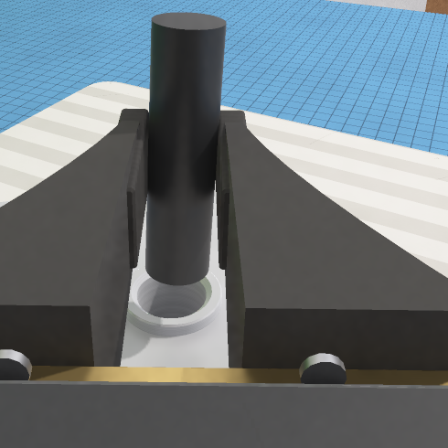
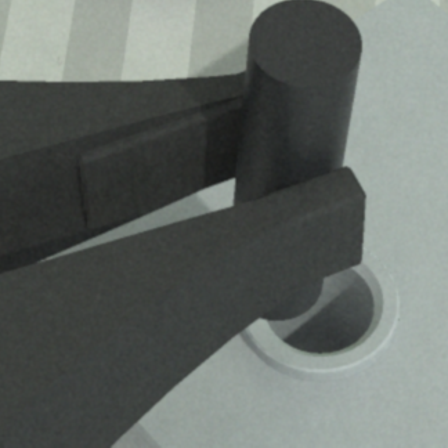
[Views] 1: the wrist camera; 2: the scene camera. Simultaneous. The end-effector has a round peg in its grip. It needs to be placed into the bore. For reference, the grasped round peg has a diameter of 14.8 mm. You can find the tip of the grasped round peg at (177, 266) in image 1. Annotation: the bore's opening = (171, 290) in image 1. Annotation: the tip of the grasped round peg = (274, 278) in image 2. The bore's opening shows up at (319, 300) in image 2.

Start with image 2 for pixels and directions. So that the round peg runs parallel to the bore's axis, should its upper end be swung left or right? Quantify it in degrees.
4 degrees left
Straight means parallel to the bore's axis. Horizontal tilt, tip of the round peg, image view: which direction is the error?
Left
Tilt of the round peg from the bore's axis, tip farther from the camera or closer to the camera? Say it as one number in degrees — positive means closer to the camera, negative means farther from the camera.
-1
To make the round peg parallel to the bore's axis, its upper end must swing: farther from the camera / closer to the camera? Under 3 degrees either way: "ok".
ok
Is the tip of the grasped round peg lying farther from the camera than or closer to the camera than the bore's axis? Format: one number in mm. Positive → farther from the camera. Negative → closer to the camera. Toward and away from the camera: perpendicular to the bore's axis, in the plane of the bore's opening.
-5.2
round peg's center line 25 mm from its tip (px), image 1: (181, 169)
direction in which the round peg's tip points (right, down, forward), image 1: [-0.06, 0.92, 0.39]
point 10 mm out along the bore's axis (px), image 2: (320, 266)
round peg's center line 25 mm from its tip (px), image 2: (286, 185)
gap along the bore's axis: 14.2 mm
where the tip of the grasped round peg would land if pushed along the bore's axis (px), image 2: (274, 327)
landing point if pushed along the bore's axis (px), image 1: (177, 313)
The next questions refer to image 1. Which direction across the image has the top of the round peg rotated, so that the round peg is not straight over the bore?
Right
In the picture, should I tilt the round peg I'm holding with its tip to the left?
No
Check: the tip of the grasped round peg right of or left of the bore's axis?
right
